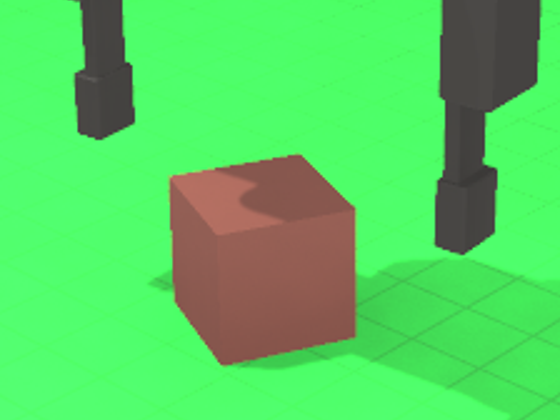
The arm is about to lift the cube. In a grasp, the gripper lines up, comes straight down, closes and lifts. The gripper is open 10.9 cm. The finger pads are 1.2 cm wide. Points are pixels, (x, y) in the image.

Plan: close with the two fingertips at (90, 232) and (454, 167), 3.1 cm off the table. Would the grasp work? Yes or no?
Yes
